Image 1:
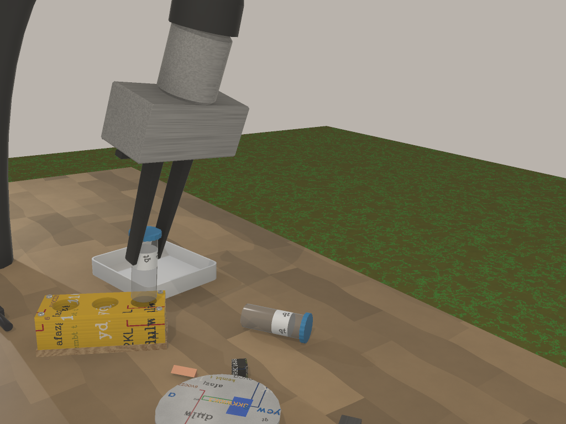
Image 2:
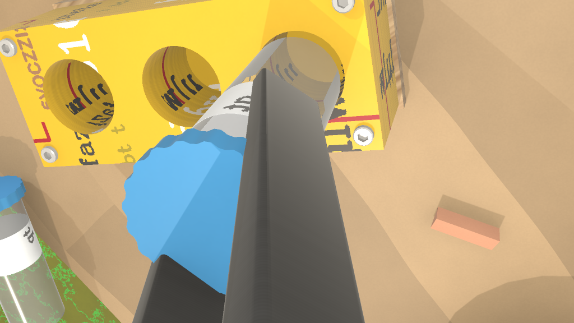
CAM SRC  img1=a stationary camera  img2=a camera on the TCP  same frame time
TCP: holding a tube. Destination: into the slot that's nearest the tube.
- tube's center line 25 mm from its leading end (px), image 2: (275, 113)
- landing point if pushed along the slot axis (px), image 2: (299, 75)
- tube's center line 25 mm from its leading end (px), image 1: (144, 276)
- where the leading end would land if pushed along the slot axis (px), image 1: (144, 301)
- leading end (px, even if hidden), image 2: (295, 80)
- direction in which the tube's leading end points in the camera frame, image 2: [0.23, -0.45, 0.86]
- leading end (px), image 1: (143, 297)
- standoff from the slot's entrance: 5 mm
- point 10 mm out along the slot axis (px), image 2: (290, 87)
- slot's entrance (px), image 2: (299, 76)
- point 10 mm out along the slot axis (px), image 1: (143, 293)
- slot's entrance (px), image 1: (143, 301)

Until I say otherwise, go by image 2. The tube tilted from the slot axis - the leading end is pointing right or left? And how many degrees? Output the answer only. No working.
3° left
